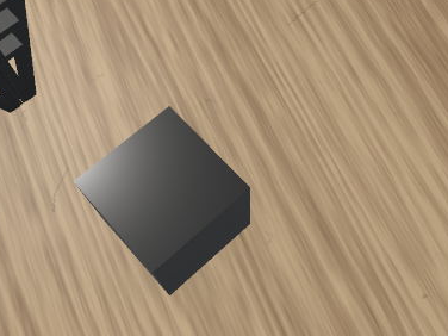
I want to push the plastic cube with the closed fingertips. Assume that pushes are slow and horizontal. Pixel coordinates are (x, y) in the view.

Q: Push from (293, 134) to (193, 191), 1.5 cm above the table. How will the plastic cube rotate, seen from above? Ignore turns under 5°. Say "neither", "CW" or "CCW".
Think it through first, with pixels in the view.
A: In the view, it goes mostly left.
The center of mass is at (169, 204).
The push's line passes through the center of mass.
Pushing left, through the center of mass, slides it with almost no turn.
Answer: neither
